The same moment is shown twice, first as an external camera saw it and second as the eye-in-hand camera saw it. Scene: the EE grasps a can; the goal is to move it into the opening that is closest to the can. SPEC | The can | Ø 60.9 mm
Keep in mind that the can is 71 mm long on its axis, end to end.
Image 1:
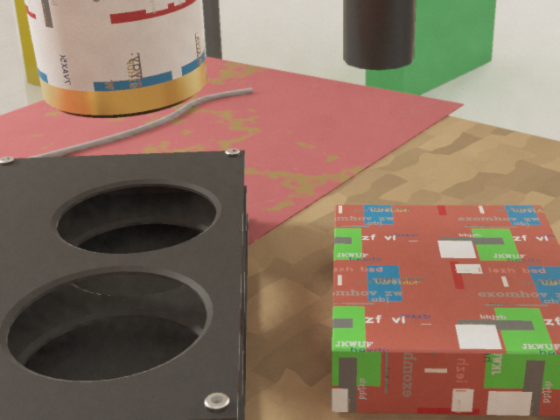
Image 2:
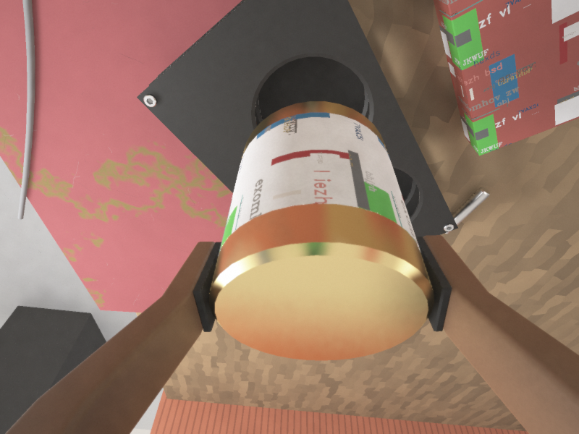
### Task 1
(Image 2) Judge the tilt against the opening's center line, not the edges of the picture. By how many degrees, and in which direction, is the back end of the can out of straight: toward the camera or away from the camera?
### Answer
3°, away from the camera
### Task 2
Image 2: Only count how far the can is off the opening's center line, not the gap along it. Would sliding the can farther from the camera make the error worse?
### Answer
No
